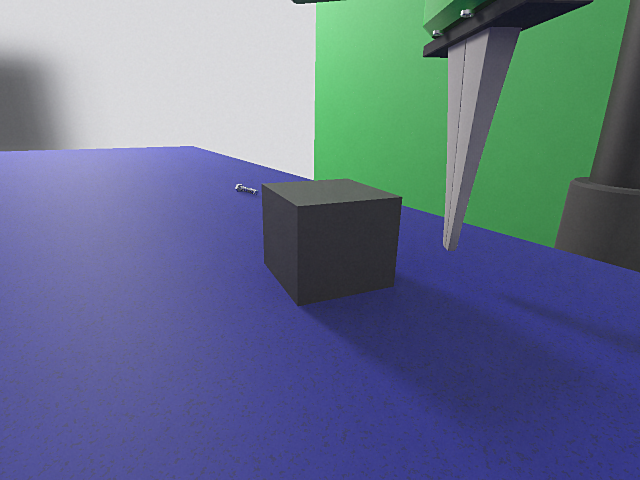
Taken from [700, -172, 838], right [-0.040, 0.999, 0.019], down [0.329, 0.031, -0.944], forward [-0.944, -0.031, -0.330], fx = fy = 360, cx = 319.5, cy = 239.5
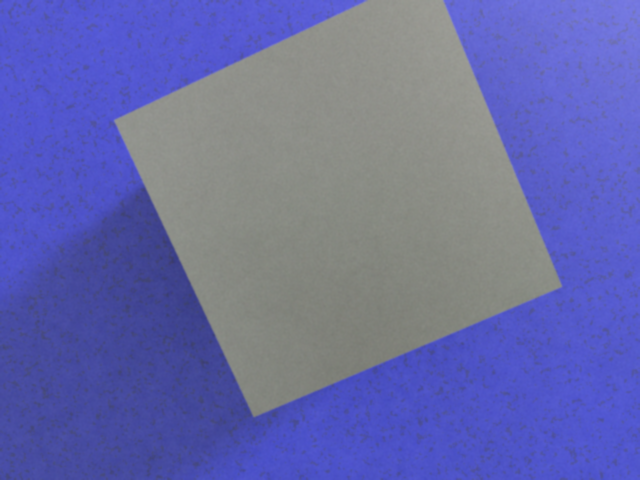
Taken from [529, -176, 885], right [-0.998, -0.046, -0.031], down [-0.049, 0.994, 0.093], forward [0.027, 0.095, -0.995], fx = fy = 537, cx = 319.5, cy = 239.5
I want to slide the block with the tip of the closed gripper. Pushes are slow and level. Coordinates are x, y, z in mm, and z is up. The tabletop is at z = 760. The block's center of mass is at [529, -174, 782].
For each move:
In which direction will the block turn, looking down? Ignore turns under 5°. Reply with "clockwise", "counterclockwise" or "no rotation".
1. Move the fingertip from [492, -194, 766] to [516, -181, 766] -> no rotation
